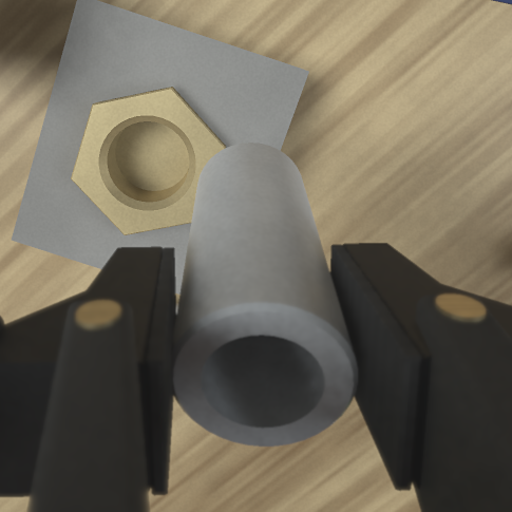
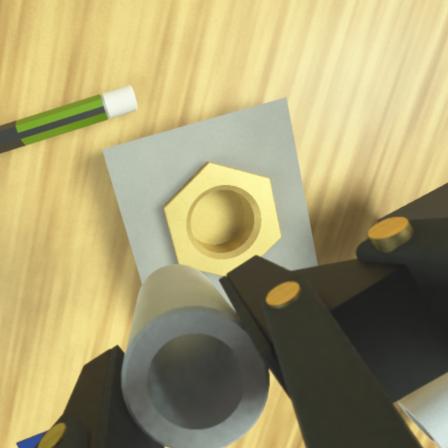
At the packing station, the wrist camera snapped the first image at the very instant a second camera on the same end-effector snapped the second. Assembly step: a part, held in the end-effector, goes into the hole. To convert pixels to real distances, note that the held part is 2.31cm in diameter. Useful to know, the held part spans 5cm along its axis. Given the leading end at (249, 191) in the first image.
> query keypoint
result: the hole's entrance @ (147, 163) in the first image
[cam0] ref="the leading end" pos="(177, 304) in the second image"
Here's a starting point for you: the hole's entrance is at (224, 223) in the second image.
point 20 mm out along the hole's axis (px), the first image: (136, 181)
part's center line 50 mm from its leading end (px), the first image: (261, 380)
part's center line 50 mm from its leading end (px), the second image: (195, 380)
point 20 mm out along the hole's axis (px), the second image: (240, 235)
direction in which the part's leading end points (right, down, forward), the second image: [0.02, -0.02, 1.00]
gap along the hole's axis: 34.1 mm
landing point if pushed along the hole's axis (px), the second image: (165, 266)
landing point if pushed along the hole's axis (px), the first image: (241, 159)

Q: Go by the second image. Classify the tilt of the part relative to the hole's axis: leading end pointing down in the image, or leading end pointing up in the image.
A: down

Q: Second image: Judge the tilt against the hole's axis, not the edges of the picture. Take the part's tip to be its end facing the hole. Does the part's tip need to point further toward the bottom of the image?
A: No

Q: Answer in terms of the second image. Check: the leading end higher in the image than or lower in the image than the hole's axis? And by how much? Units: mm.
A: lower, 16.4 mm

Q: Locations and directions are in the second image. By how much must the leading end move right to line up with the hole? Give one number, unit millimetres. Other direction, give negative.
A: 21.8

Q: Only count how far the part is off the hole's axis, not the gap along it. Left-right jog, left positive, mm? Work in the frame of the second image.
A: -21.8 mm
